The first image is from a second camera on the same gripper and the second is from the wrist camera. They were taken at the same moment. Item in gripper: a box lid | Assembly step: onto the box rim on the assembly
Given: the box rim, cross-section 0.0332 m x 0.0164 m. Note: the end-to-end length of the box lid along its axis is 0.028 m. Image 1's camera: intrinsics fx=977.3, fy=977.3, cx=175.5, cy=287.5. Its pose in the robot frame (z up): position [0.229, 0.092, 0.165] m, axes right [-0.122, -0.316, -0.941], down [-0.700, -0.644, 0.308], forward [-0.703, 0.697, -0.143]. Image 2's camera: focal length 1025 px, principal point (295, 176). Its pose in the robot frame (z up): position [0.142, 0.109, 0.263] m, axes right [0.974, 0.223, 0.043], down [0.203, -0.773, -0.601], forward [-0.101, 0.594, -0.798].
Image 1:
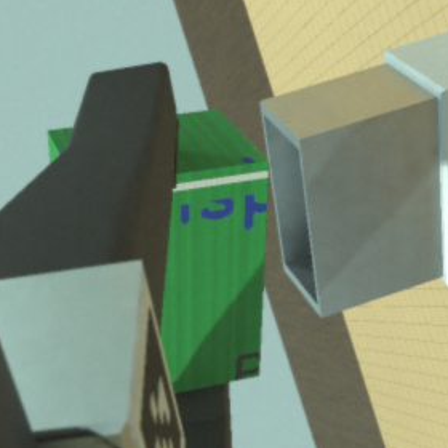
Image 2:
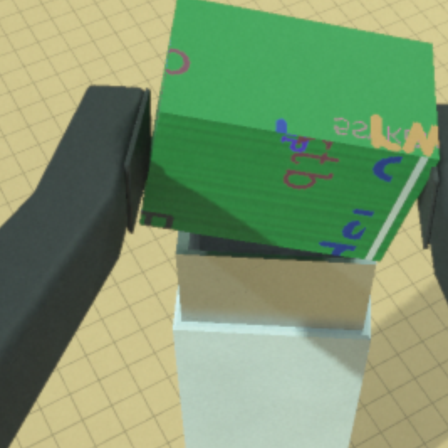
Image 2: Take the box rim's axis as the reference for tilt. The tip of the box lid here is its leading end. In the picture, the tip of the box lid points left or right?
left
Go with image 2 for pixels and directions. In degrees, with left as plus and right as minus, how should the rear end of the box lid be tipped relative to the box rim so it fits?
+10.4°
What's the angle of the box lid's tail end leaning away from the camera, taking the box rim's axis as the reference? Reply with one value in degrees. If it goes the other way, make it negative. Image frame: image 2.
-1.3
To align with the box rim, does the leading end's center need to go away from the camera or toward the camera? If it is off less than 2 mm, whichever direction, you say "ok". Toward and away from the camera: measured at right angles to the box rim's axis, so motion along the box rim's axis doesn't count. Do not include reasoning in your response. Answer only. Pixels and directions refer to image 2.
ok
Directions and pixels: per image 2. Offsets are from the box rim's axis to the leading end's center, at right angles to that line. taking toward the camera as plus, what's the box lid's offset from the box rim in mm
+1 mm
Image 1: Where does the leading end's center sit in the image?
(239, 243)
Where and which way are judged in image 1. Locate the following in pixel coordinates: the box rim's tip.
(291, 211)
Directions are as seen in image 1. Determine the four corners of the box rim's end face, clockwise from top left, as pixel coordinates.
(259, 101), (299, 139), (321, 318), (284, 270)
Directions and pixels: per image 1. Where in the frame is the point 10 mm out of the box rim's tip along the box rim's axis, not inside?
(234, 229)
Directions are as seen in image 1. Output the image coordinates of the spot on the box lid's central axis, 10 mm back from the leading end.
(181, 252)
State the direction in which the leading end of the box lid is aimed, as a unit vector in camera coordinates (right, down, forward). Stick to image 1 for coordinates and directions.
[0.95, -0.17, 0.26]
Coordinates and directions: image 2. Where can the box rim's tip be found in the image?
(278, 218)
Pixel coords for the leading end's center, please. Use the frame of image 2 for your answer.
(265, 187)
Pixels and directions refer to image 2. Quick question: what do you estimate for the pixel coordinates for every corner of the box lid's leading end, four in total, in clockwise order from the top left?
(155, 115), (378, 154), (380, 262), (138, 225)
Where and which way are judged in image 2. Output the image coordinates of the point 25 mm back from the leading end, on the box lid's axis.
(300, 89)
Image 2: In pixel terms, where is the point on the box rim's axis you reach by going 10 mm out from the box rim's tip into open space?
(279, 183)
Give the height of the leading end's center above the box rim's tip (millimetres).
10 mm
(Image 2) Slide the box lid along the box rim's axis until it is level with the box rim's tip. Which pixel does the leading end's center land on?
(264, 221)
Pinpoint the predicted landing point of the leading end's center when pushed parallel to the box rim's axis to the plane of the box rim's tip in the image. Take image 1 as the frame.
(294, 225)
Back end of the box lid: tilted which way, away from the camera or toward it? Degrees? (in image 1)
Toward the camera, 6.6°
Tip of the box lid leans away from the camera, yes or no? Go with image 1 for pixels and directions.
Yes
